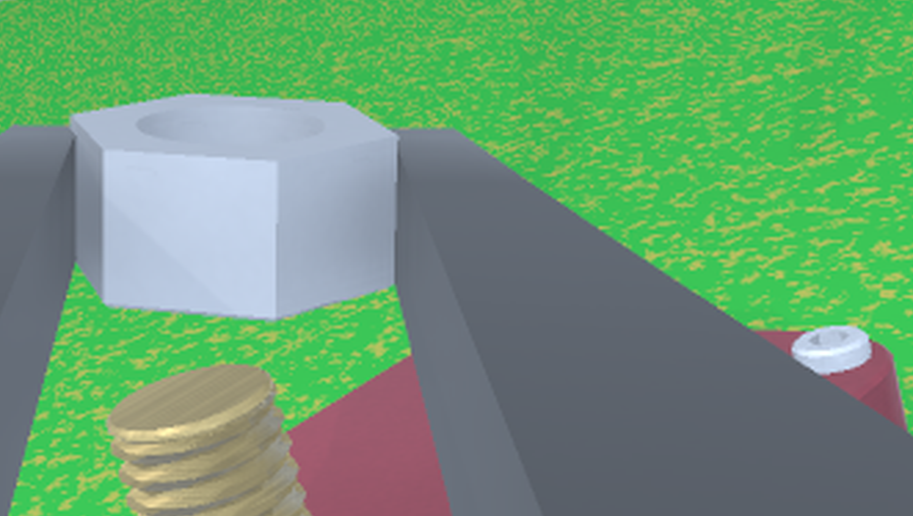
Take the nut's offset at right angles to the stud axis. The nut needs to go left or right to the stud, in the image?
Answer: Left
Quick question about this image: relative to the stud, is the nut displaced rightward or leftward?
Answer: It's displaced rightward.
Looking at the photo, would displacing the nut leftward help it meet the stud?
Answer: Yes
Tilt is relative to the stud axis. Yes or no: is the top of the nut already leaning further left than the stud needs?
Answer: no
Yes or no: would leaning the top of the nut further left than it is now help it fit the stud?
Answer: yes
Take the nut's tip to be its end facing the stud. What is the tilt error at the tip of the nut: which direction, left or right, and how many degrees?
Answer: Left, 15°
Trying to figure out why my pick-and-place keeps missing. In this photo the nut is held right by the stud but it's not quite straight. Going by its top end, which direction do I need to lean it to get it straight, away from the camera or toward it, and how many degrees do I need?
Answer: Away from the camera, 2°
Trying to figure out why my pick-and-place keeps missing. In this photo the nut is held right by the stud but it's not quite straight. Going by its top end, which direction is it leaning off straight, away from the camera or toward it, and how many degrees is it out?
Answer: Toward the camera, 2°
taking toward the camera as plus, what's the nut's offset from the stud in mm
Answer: -1 mm
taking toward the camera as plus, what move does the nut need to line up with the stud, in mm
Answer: +1 mm
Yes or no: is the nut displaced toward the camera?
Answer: No
